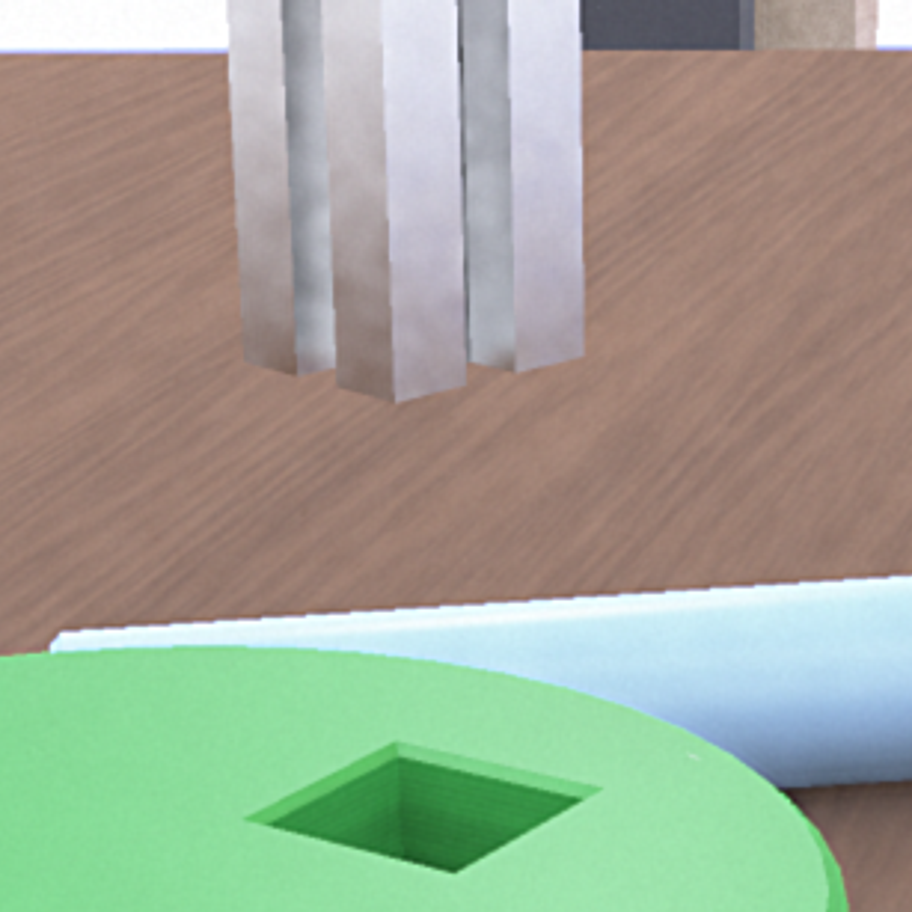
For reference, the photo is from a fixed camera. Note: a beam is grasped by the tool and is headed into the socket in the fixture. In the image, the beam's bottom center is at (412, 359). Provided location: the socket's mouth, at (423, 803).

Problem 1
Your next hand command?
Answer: Roll the beam 15 deg counterclockwise, as seen from its tail end. Then guide it straight in.
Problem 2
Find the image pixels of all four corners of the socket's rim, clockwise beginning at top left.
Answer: (256, 818), (398, 745), (589, 789), (451, 868)
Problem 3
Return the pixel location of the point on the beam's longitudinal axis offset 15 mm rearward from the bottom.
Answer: (404, 117)
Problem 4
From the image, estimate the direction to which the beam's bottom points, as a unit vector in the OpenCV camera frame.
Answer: [0.06, 0.94, 0.34]
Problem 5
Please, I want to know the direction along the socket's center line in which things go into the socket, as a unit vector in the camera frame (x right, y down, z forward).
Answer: [0.07, 0.94, 0.34]
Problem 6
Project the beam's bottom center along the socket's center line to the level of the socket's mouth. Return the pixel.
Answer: (427, 803)
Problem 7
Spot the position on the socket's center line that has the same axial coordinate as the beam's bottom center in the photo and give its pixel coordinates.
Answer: (408, 359)
